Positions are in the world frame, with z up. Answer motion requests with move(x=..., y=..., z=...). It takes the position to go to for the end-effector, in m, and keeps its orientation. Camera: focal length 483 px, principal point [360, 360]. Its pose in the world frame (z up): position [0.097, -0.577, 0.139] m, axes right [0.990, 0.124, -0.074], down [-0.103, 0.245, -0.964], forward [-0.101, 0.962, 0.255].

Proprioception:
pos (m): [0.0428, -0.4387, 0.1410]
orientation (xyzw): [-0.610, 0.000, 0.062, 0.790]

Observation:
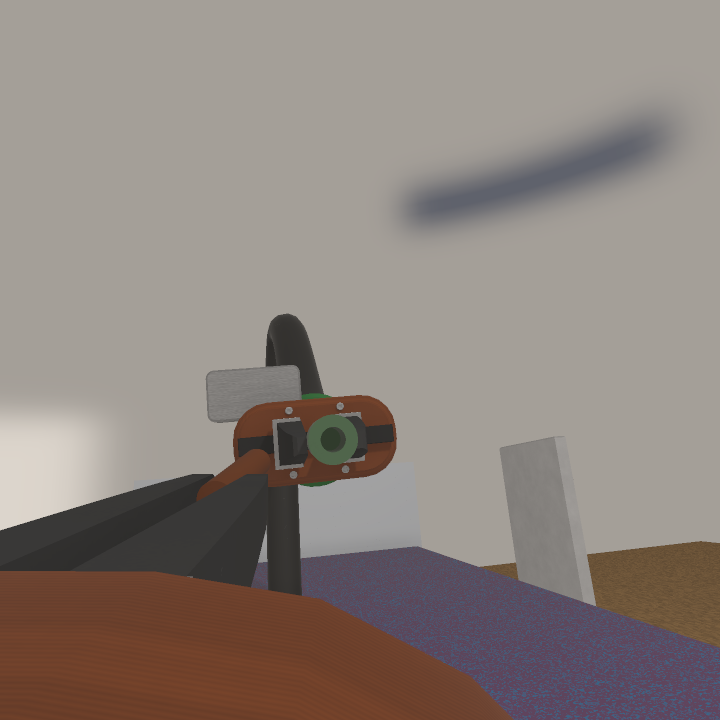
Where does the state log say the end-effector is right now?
[0.0428, -0.4387, 0.1410]
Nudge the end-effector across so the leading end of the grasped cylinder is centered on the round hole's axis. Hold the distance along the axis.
move(x=0.0708, y=-0.4321, z=0.1470)
